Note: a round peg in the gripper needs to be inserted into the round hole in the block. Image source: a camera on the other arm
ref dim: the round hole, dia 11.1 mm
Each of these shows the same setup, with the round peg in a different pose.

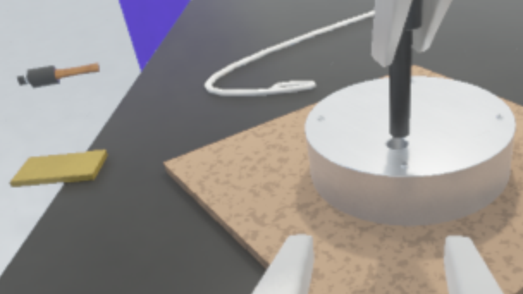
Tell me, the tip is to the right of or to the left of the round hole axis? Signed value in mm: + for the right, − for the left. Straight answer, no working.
+1.2
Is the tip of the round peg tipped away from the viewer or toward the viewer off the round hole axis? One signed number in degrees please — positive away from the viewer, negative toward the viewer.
-3
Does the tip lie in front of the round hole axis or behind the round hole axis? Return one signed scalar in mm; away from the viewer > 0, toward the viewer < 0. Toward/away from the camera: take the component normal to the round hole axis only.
-1.5
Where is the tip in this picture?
(399, 134)
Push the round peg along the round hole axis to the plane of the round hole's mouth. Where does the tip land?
(399, 144)

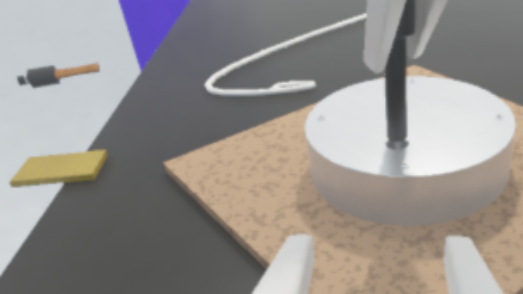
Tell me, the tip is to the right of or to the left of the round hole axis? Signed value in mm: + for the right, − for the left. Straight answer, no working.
0.0
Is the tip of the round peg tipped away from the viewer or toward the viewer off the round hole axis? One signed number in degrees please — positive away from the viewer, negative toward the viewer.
0
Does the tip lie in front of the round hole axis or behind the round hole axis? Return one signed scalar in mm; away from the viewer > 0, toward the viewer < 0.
0.0
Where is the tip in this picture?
(397, 137)
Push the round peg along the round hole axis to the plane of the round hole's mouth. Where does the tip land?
(397, 143)

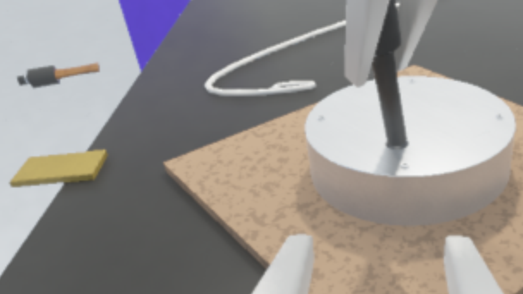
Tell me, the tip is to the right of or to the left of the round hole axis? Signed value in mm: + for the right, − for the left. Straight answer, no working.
0.0
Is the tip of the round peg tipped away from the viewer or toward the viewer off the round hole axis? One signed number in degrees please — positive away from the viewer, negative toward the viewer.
+9
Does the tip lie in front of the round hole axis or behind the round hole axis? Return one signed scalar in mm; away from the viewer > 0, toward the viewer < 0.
+0.1
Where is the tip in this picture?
(397, 140)
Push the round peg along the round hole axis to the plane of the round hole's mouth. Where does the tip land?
(397, 143)

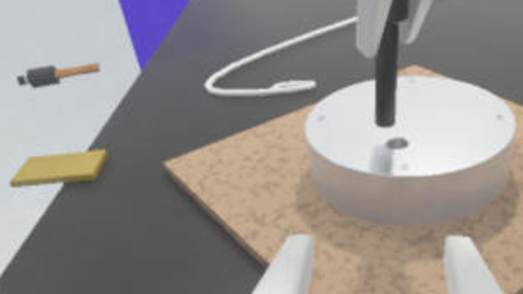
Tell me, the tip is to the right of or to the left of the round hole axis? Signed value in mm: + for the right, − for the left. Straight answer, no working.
-5.5
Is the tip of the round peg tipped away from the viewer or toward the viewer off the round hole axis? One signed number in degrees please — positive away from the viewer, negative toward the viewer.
+1
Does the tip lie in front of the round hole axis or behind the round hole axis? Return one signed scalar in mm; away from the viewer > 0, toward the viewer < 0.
+2.8
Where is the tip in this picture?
(385, 123)
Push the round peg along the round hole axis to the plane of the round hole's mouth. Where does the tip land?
(385, 140)

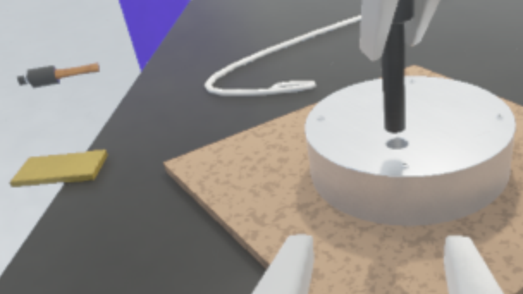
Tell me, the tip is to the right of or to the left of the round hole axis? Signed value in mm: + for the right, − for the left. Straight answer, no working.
-0.9
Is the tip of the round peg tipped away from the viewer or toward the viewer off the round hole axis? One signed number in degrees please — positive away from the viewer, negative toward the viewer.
0
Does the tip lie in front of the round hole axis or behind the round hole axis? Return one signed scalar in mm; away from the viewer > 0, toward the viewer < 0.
-8.2
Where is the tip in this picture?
(395, 129)
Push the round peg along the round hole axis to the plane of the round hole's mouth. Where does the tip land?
(395, 152)

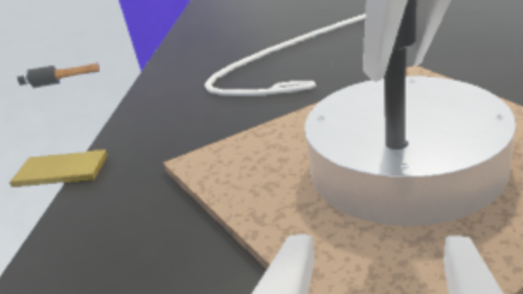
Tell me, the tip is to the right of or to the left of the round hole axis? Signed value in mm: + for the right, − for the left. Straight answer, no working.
-1.0
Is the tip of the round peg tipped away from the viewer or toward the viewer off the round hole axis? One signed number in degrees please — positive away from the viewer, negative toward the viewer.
+2
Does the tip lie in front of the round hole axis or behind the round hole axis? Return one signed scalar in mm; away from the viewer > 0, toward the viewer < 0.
-1.6
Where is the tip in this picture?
(395, 144)
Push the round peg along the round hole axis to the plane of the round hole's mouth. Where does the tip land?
(395, 145)
